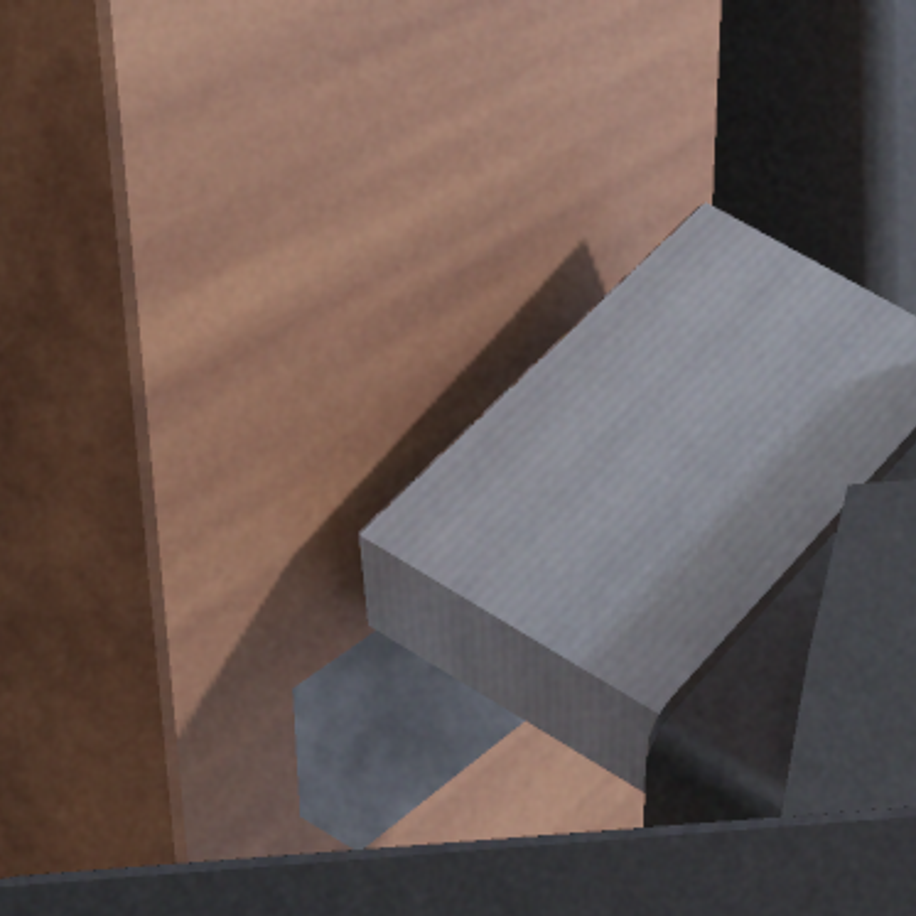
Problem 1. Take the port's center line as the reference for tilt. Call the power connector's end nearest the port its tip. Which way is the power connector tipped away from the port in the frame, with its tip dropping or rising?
rising
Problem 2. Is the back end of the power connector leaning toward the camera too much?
No
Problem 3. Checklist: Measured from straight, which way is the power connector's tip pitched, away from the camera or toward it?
The tip is pitched 6° toward the camera.
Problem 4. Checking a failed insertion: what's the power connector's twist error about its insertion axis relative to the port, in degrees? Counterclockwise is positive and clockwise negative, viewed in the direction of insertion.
18°
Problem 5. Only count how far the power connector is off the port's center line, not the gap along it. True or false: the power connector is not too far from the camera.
True
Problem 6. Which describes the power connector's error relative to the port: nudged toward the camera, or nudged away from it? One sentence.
It's nudged toward the camera.
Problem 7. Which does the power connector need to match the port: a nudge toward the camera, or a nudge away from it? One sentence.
It needs a nudge away from the camera.
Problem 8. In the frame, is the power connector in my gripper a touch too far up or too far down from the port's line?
up
